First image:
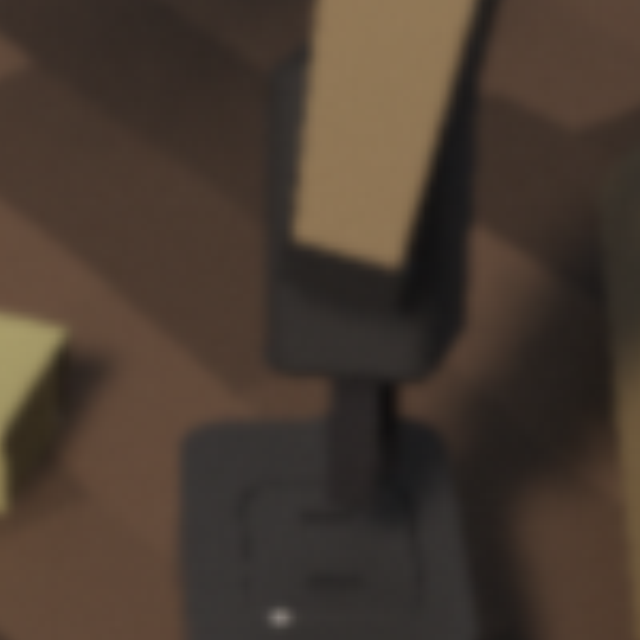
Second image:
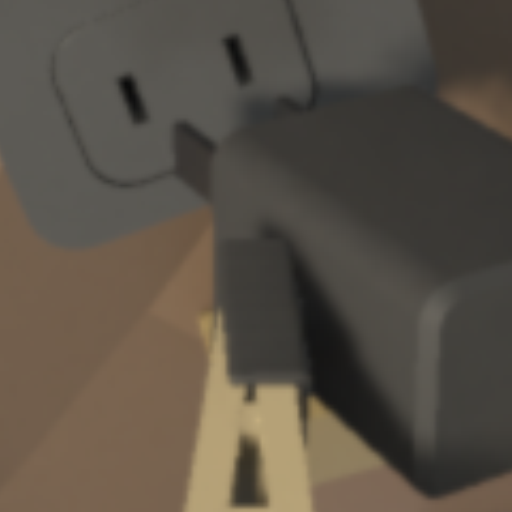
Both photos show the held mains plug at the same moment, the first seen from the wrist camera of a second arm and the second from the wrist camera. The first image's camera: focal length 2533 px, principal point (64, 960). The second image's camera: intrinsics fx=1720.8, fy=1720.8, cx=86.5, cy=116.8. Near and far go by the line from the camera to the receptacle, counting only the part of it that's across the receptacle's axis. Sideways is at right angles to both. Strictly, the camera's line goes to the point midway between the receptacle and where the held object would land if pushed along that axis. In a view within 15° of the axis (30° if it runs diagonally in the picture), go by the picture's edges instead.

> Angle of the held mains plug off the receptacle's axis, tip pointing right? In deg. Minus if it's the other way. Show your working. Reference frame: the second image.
Tip at (228, 133)
30 mm back along its center line: (385, 247)
If it were straight, that would be at (292, 291)
The difference has a component of 103.5 px right
At about 10.51 px/mm, that's 103.5 / 10.51 = 9.8 mm
Its back end leans asin(9.8 / 30) = 19° that way, so its tip points left
Answer: -19

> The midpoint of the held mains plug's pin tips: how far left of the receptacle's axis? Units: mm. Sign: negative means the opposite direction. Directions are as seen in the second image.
-2.3

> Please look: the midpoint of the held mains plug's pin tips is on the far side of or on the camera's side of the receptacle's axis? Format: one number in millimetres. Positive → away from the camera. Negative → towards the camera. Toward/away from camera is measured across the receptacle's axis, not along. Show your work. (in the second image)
The second image: tip at (228, 133), receptacle at (185, 80)
The first image: tip at (362, 489), receptacle at (330, 548)
Let g be the gap along the axis, d the offset away from the second image's camera, and s the offset to the right in the second image
s ≈ 2.3 mm
In the second image it looks 7.2 mm out along the axis: 0.51 g + 0.86 d - 0.01 s = 7.2
In the first image it looks 7.6 mm out along the axis: 0.76 g + 0.09 d + 0.64 s = 7.6
Solving: g = 7.6 mm, d = 3.9 mm
Answer: 3.9

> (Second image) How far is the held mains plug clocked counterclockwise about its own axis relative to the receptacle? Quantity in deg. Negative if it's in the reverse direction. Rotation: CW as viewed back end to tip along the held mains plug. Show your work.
Across its tip, its midline runs from (228, 107) to (229, 159)
Matched to the receptacle, that would run from (220, 110) to (236, 155)
So it's rolled about 18° clockwise
Answer: -18

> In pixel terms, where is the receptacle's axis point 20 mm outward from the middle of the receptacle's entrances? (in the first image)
(338, 424)

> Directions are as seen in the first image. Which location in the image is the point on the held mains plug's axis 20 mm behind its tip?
(367, 336)

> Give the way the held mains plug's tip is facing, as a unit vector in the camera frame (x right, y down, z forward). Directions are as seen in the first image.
[0.03, 0.86, 0.51]

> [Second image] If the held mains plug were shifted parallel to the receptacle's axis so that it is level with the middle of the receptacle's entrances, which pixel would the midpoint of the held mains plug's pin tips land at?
(215, 100)

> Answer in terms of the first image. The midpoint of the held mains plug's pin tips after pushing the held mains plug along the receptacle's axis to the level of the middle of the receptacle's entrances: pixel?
(358, 535)
